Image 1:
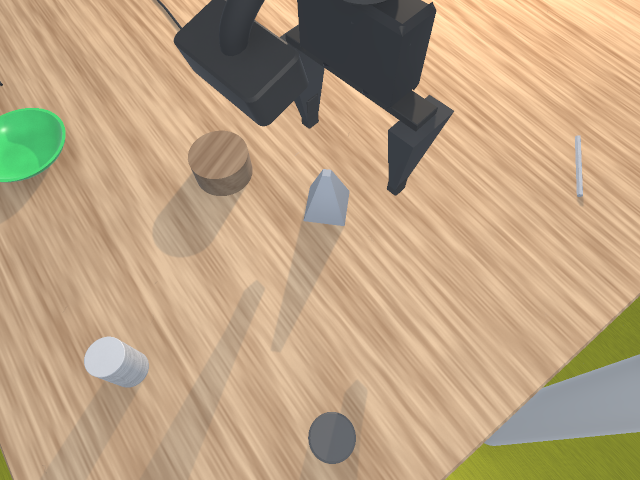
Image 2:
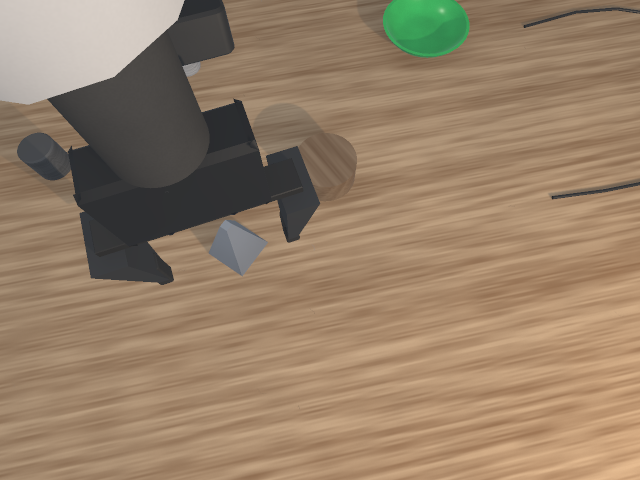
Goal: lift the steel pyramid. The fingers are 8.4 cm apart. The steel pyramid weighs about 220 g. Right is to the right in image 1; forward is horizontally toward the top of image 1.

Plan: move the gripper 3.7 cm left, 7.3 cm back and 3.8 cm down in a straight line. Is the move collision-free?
Yes.
